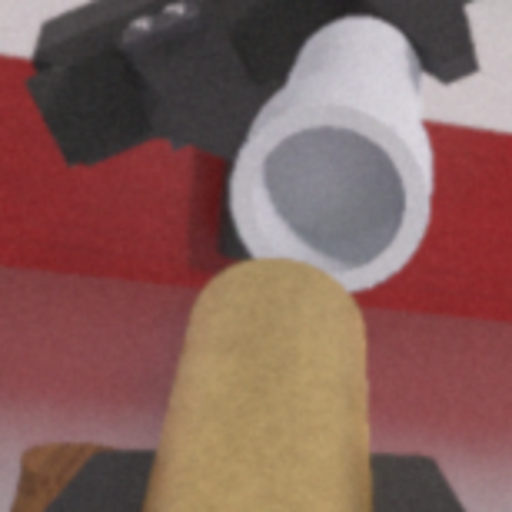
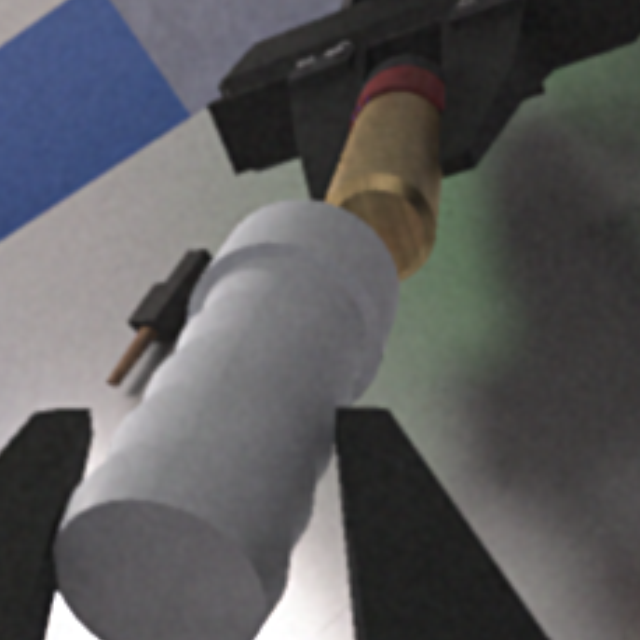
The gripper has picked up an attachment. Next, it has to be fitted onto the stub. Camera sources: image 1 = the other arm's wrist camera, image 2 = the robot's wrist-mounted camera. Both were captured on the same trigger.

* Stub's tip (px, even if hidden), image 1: (277, 332)
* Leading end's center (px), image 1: (329, 201)
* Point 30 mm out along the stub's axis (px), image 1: (287, 237)
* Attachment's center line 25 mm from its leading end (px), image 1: (343, 146)
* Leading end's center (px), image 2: (308, 286)
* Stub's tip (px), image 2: (375, 235)
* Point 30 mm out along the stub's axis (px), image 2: (357, 311)
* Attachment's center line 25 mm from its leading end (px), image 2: (265, 372)
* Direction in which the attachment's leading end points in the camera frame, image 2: [0.22, -0.53, 0.82]
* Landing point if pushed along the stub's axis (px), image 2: (333, 215)
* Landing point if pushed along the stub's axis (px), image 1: (327, 288)
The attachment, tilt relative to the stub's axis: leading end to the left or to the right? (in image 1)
Left
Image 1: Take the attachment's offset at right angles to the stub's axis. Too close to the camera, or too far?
Too close.
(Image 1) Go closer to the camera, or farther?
Farther.
